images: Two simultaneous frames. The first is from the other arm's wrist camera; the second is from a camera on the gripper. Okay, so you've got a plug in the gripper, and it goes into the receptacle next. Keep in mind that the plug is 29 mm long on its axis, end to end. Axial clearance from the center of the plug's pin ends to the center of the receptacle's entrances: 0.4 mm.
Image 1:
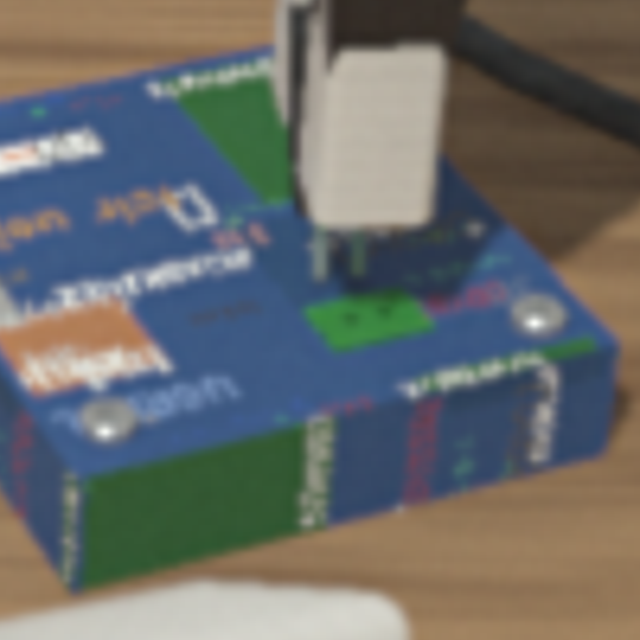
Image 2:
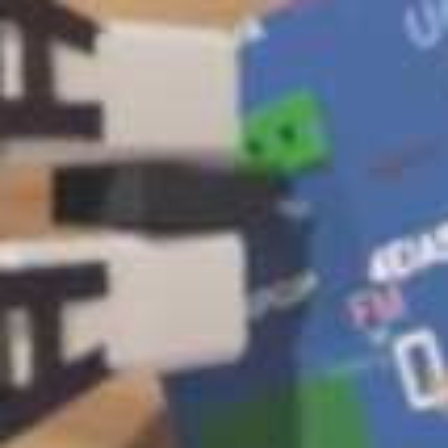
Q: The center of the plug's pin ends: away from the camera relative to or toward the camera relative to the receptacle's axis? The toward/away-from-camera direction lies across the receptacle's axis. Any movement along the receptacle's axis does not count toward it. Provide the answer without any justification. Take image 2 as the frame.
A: Toward
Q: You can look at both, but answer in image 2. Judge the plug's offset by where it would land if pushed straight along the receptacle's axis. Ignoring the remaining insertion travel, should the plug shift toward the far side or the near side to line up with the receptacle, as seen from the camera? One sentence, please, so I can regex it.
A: It should shift toward the far side.
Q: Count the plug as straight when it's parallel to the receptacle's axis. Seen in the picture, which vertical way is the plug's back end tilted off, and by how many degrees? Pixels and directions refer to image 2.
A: Up, 4°
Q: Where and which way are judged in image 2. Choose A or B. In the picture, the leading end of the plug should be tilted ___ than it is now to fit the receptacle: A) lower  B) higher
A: B
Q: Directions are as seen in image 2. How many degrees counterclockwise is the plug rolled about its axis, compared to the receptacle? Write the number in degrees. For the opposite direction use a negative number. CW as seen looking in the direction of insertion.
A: -18
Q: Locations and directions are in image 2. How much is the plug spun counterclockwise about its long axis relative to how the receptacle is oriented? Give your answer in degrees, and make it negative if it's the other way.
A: -18
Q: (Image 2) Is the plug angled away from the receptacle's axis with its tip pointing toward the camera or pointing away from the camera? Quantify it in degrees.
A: 5 degrees away
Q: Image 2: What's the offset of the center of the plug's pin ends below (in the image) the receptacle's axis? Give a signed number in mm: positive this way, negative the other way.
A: +5.8
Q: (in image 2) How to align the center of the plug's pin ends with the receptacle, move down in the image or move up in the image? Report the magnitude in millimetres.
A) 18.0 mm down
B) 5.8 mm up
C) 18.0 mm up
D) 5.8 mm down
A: B
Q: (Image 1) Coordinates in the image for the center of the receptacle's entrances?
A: (369, 313)
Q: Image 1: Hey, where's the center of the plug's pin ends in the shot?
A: (338, 273)
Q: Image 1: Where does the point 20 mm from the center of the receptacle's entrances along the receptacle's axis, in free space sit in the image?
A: (387, 125)
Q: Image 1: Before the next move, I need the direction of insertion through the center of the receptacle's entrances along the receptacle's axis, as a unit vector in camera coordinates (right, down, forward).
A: [-0.05, 0.84, 0.54]
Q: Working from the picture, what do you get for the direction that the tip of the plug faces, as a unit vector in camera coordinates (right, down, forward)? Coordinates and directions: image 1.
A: [0.03, 0.80, 0.60]
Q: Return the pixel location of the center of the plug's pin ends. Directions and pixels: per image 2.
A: (287, 209)
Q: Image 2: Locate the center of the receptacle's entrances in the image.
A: (268, 143)
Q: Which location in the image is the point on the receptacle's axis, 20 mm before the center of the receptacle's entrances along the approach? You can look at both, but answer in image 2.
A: (123, 142)
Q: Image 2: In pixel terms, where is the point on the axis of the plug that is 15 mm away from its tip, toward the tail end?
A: (195, 201)
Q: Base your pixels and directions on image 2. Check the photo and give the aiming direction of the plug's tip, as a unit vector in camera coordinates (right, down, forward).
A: [0.56, 0.04, 0.83]
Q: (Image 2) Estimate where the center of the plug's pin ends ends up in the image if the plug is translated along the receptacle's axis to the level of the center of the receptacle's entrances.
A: (289, 209)
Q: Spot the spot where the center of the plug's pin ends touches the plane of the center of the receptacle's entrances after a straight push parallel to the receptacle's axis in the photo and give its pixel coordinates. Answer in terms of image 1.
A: (337, 276)
